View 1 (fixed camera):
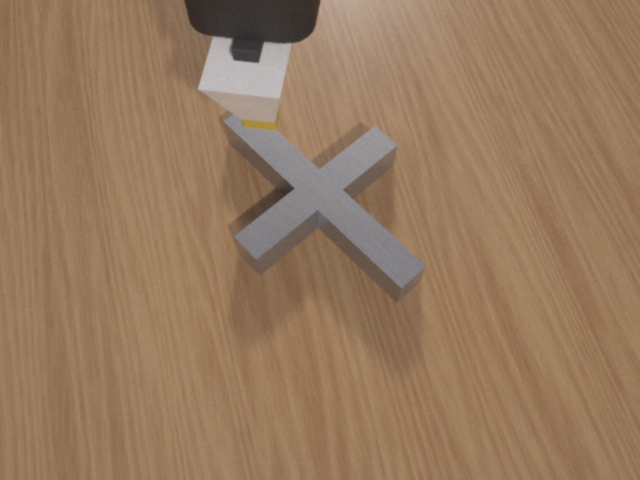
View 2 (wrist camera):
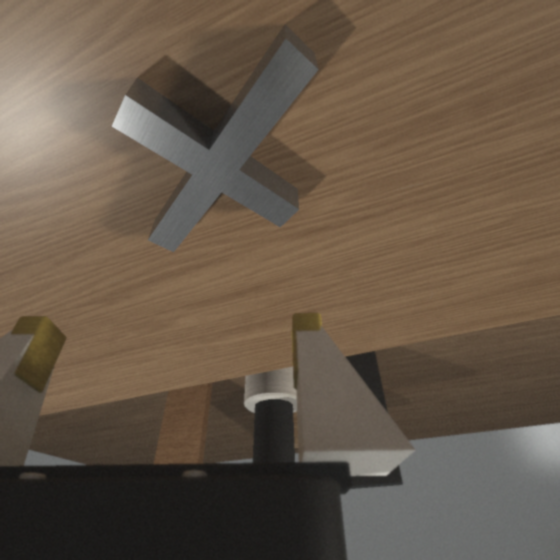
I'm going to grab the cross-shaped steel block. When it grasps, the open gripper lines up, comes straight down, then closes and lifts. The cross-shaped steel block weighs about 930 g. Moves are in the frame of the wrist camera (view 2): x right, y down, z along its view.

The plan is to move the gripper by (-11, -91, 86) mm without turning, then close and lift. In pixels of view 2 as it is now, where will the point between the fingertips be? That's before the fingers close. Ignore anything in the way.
(201, 152)

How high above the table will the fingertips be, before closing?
17 mm

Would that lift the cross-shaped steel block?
Yes
